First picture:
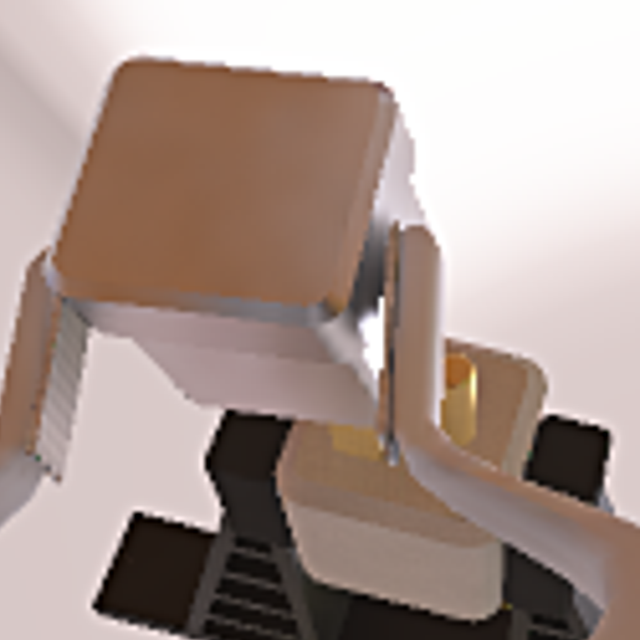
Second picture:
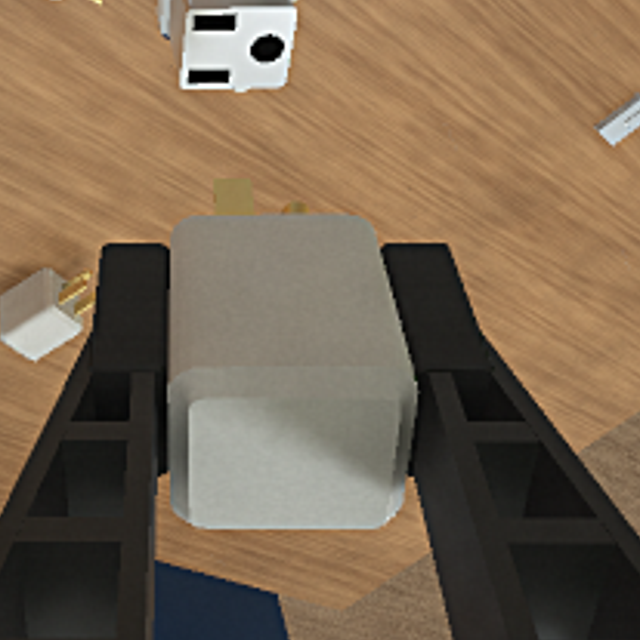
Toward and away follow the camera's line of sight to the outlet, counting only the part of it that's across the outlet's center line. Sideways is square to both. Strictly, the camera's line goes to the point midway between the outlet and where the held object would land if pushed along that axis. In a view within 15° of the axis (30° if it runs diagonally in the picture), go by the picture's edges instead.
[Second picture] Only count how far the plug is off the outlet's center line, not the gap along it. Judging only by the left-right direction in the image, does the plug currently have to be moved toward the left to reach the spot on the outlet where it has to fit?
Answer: No

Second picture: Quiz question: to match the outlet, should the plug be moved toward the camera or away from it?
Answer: Toward it

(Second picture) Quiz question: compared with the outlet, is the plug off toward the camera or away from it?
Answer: Away from it

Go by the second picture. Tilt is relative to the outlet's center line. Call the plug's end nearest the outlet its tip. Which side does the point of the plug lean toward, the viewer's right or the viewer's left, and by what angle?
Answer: The viewer's right, 6°

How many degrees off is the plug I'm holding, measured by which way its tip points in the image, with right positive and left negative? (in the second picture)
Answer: 6°

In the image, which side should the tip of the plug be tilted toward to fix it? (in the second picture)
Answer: Left

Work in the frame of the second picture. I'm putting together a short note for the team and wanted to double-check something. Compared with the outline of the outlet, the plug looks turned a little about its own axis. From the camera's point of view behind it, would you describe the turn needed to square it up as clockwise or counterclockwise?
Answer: Clockwise

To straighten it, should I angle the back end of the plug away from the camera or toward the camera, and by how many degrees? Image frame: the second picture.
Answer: Away from the camera, 9 degrees
